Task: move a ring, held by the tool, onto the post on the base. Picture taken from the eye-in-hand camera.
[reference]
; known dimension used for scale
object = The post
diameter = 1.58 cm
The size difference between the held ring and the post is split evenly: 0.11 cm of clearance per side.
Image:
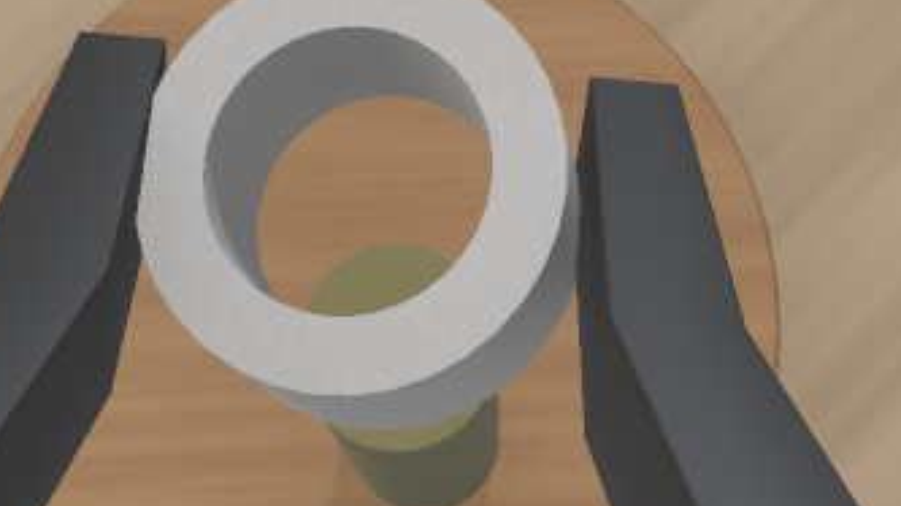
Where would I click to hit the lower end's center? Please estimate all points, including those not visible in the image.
(385, 223)

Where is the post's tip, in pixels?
(396, 345)

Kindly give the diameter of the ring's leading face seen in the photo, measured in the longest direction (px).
399 px

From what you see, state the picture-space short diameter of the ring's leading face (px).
383 px

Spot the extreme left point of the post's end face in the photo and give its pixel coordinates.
(297, 346)

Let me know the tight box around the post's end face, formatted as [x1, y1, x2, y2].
[297, 245, 497, 450]

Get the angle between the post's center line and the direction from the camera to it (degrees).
10.0°

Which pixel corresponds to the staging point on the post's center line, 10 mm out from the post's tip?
(389, 322)

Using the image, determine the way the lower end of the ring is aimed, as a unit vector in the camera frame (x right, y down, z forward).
[0.18, 0.44, 0.88]

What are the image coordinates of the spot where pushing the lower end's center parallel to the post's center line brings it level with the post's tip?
(402, 290)

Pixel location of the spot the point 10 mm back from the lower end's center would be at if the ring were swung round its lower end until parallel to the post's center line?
(376, 187)

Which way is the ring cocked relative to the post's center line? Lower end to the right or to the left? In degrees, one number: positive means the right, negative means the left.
6.0

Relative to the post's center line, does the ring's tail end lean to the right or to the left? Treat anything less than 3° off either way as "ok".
Left

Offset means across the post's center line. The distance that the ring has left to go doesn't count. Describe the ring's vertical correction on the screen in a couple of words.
Move it down

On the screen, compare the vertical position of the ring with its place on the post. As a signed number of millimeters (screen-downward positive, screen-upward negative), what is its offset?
-4.3 mm

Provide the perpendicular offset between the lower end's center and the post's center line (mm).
4.3 mm
